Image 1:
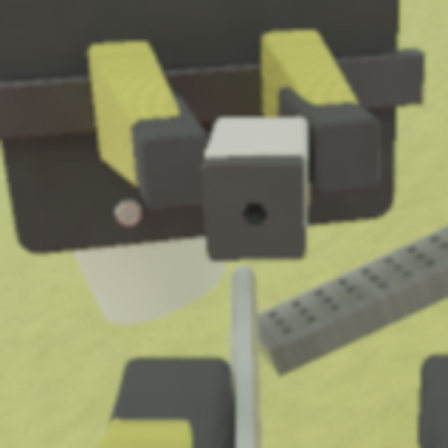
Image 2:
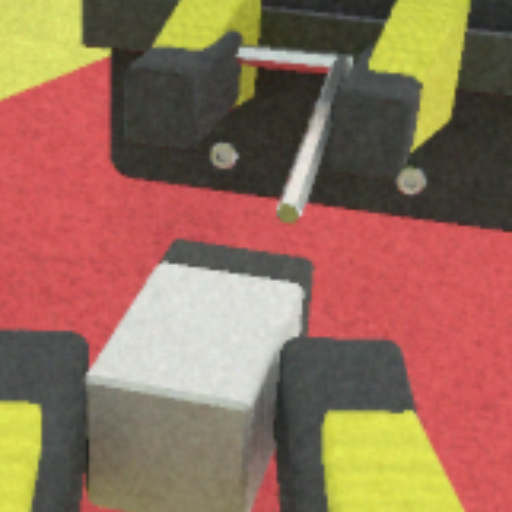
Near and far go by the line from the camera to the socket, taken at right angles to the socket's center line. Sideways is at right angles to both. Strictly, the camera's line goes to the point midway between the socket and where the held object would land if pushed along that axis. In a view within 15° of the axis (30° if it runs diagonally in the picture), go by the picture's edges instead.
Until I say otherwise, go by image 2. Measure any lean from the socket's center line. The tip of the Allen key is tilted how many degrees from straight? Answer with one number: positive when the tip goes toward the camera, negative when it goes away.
+3°

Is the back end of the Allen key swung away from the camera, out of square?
Yes

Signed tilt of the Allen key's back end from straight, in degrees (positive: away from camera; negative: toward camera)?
+3°

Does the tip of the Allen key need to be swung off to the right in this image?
No.

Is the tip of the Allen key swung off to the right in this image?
Yes.
